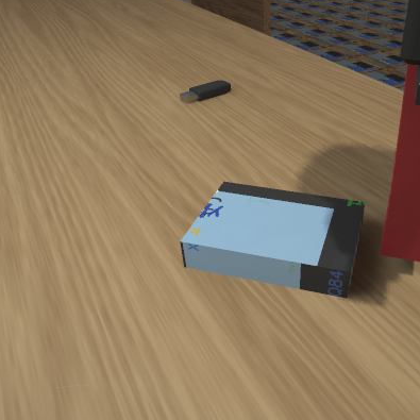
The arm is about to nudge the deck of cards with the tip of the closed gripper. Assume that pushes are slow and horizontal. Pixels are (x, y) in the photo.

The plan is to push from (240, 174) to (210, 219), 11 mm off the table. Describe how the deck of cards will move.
It slides, and turns counterclockwise by about 35° (seen from above).
